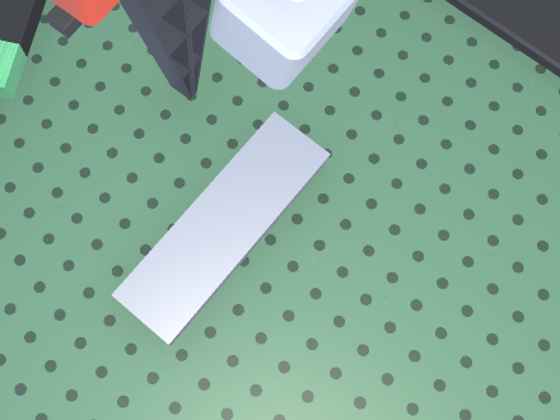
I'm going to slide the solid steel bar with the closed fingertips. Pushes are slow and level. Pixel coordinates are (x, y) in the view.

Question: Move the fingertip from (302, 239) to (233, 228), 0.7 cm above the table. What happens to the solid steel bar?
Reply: It slides along with almost no turn.
